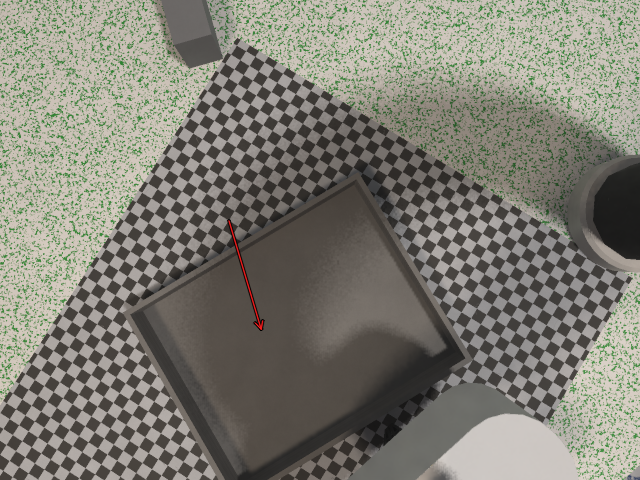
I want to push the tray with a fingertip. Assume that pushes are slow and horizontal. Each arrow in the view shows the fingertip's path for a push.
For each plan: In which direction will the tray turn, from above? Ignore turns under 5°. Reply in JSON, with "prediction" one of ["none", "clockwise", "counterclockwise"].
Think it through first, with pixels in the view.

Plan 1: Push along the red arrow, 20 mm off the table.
Center of mass: (298, 332)
Path: (228, 220) to (261, 329)
Looking along the push, its line passes 25 mm right of the center of mass.
Pushing on the right turns it counterclockwise.
Answer: {"prediction": "counterclockwise"}
